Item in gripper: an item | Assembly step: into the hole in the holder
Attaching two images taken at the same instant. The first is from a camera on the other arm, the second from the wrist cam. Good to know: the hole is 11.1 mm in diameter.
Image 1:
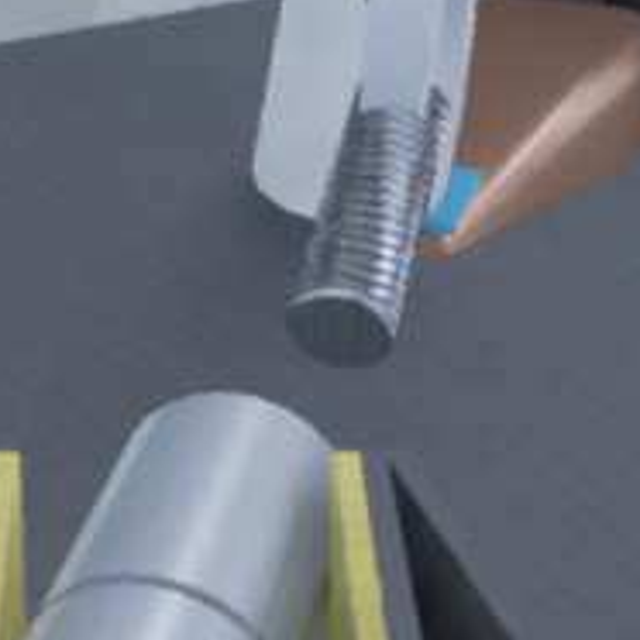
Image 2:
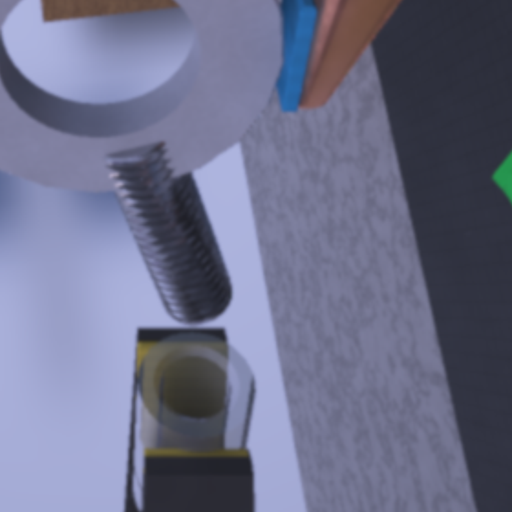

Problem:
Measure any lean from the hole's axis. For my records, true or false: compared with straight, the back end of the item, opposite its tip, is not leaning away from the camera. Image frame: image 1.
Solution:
True
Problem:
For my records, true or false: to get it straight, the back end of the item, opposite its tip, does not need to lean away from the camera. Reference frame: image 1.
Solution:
False
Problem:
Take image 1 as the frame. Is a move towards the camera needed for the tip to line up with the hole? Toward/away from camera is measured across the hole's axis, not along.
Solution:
No
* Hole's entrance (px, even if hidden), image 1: [235, 497]
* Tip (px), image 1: [339, 332]
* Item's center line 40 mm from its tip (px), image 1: [417, 50]
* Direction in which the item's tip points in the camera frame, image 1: [-0.26, 0.68, -0.69]
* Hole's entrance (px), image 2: [196, 382]
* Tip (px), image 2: [198, 296]
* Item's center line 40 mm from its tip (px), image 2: [110, 75]
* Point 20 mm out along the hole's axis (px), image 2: [204, 298]
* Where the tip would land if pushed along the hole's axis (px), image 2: [188, 401]
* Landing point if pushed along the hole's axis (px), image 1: [279, 487]
